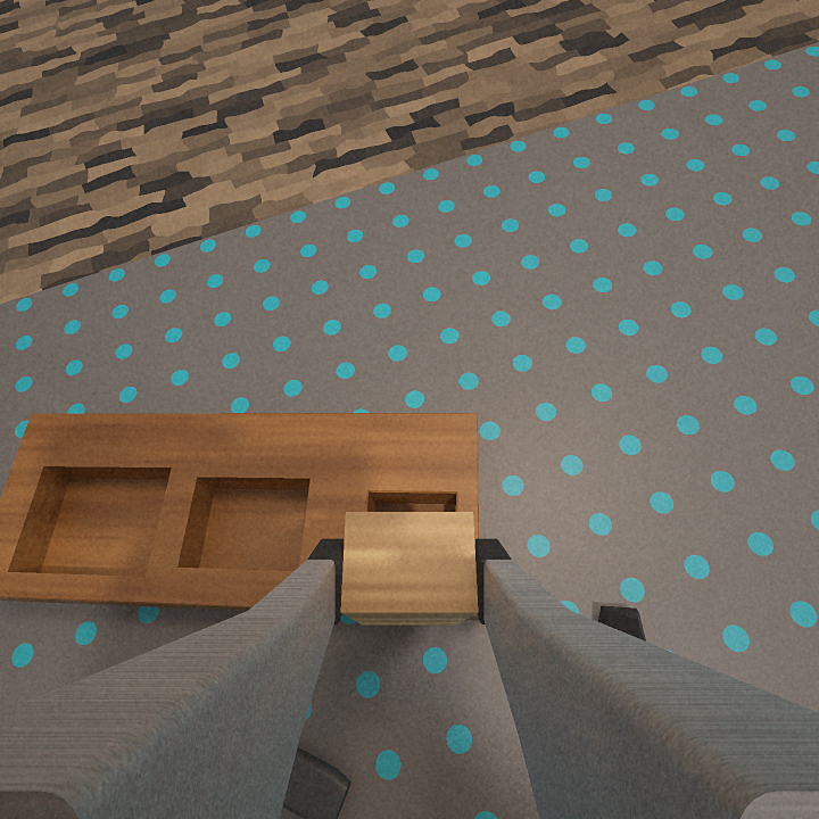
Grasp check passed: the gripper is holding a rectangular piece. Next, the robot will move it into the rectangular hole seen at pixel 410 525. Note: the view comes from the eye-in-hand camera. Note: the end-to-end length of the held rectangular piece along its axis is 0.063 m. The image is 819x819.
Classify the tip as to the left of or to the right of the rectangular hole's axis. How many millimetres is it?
0 mm
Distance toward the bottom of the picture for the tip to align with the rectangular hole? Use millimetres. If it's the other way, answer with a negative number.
-22
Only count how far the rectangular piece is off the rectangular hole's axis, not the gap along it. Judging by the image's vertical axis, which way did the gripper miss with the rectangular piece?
Down
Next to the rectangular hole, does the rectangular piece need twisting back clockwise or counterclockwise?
clockwise
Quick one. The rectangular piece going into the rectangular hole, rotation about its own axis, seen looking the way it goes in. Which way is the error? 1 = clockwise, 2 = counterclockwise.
2
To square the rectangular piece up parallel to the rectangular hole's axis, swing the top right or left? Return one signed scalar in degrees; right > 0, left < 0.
-6
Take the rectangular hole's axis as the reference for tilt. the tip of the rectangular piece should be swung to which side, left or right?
right
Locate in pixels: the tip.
[409, 588]
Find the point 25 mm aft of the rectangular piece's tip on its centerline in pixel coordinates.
[409, 579]
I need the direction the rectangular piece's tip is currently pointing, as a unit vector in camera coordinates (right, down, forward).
[0.00, 0.41, 0.91]
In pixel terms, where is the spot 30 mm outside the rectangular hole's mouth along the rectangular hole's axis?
[400, 504]
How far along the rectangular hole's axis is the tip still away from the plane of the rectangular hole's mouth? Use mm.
Can't tell exactly from nearly end-on: probably 0 to 9 mm. A look from the side would help.
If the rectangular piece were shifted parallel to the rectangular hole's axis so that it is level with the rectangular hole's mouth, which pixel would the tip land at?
[410, 589]
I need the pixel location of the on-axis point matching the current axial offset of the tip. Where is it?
[409, 524]
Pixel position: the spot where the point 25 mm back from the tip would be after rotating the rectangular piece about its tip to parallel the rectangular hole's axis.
[400, 579]
